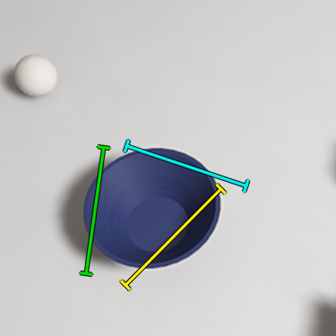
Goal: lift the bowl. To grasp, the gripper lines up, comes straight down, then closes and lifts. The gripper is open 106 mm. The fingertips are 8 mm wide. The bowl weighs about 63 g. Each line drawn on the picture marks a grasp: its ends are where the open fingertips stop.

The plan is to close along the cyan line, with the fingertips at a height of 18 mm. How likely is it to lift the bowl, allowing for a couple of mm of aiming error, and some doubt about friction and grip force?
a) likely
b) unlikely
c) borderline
b
